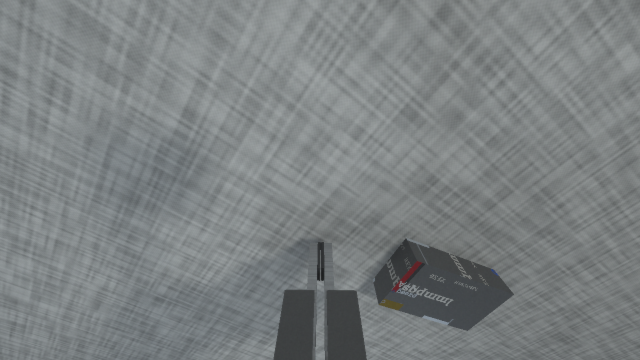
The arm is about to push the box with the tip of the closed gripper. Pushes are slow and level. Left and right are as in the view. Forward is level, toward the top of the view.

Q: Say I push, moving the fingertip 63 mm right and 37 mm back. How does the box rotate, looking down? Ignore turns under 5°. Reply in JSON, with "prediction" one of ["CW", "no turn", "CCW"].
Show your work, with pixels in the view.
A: The push goes from (320, 248) to (407, 286).
In the view, it goes mostly right.
The center of mass is at (438, 286).
The push's line passes below the center of mass.
Pushing right, below the center of mass, turns it counterclockwise.
Answer: {"prediction": "CCW"}

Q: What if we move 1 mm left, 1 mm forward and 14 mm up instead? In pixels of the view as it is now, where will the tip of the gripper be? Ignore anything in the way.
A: (318, 264)

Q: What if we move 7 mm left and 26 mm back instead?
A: (311, 275)
